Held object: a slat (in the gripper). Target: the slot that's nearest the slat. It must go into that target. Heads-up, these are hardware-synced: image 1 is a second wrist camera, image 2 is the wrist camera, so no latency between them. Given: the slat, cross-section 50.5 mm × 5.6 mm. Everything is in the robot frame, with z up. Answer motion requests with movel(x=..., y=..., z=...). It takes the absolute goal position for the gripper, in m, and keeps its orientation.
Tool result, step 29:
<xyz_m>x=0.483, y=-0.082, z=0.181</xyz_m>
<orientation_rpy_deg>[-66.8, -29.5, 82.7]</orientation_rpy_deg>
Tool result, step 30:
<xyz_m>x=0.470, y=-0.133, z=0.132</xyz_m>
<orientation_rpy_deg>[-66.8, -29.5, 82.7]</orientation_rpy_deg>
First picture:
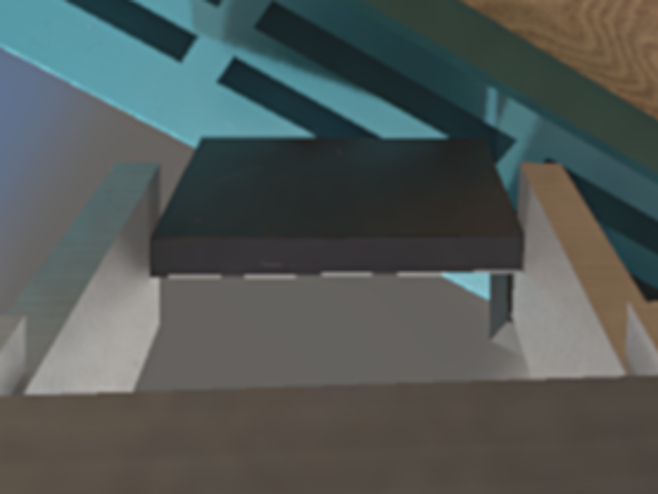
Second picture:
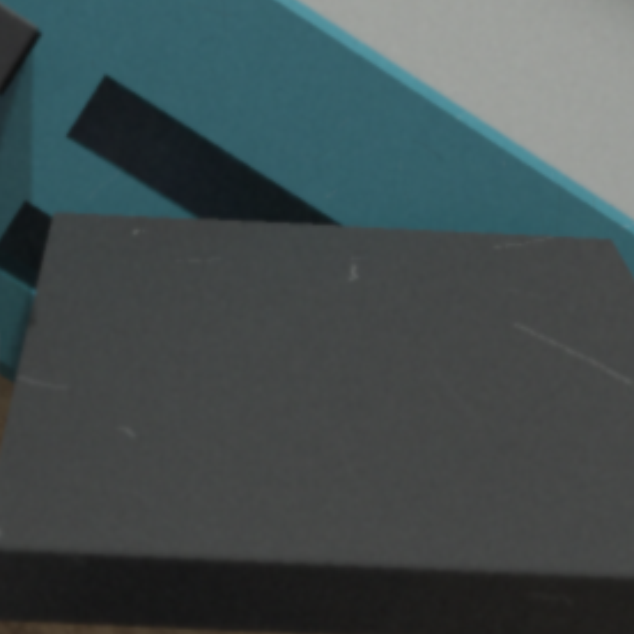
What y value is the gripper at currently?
-0.133 m

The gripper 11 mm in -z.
movel(x=0.470, y=-0.133, z=0.121)

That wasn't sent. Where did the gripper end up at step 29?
x=0.483, y=-0.082, z=0.181

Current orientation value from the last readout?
[-66.8, -29.5, 82.7]
